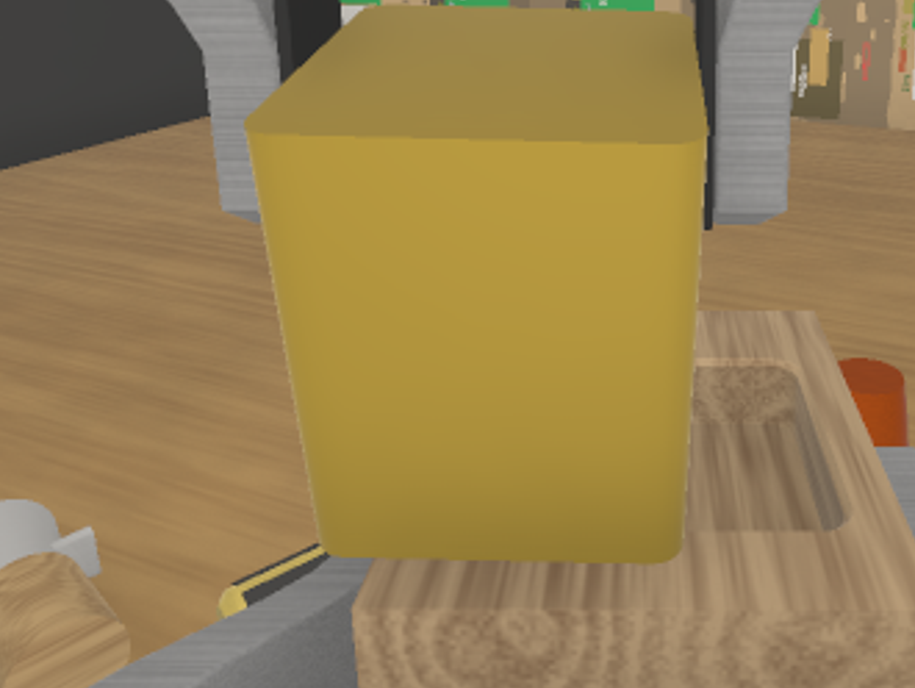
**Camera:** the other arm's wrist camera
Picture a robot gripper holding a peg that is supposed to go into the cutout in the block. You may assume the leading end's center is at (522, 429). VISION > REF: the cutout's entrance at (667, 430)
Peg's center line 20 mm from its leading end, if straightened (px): (516, 276)
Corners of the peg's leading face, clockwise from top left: (403, 331), (675, 337), (685, 564), (309, 556)

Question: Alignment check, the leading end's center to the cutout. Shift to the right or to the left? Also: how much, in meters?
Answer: 0.0185 m right

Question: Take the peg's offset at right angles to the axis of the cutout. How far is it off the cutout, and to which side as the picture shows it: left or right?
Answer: 18.5 mm to the left

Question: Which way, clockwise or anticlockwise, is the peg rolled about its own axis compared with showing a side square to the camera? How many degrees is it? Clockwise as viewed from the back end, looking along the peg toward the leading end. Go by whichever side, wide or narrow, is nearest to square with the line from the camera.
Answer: 9° clockwise
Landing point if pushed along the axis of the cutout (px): (523, 460)

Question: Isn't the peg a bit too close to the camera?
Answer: Yes
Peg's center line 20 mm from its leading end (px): (516, 292)

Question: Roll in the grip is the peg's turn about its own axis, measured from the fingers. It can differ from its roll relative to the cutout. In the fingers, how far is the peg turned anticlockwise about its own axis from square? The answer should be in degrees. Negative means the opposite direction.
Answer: 0

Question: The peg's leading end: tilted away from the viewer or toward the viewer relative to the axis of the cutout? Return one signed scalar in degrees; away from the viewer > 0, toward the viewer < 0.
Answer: 11
